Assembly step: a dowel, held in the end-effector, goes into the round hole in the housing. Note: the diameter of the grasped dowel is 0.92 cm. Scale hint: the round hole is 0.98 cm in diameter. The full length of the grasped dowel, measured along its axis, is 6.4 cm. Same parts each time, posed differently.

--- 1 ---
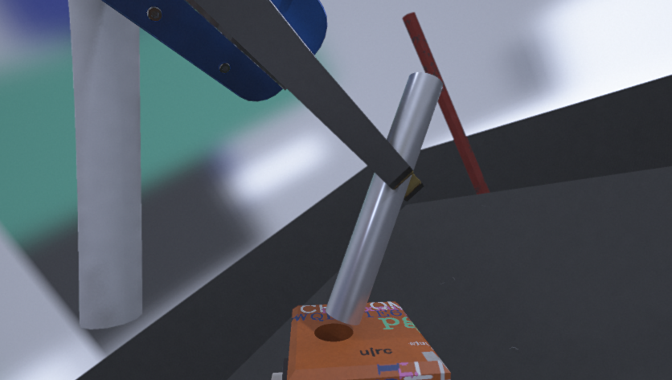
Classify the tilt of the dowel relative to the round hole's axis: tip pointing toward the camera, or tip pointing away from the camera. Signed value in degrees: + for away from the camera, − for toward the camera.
-6

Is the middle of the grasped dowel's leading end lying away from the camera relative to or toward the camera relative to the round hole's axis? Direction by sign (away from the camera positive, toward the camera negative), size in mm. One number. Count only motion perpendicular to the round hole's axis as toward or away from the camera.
0
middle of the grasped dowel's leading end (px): (342, 316)
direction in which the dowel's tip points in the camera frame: [-0.34, 0.94, -0.06]
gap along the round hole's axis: 4 mm

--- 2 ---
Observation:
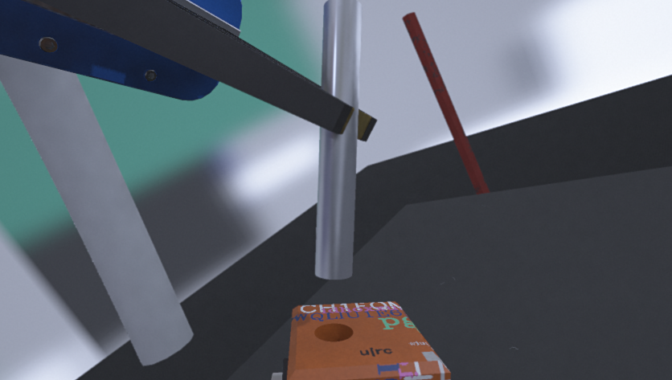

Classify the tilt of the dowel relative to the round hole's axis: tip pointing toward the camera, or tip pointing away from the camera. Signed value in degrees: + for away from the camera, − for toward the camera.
+1

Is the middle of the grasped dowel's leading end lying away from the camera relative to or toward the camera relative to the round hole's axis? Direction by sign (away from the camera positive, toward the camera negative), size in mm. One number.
0
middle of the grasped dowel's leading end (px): (333, 273)
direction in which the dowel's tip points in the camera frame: [-0.04, 1.00, 0.05]
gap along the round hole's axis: 15 mm

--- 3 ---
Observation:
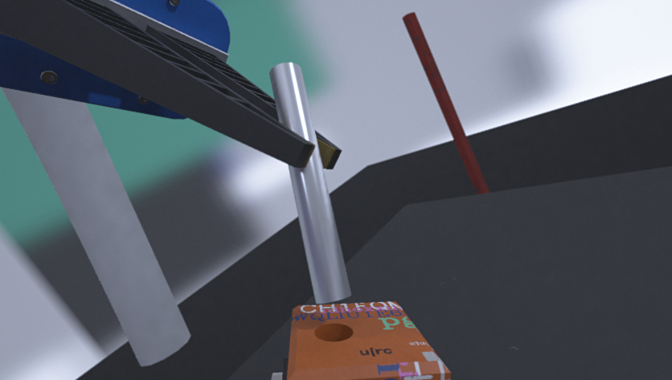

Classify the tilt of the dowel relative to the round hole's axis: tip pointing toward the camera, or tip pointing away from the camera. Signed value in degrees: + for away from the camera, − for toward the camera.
-13

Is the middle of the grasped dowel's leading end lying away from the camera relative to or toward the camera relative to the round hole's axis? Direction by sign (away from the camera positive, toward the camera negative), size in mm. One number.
+1
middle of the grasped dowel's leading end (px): (333, 298)
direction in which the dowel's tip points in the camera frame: [0.22, 0.96, -0.17]
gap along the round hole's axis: 8 mm
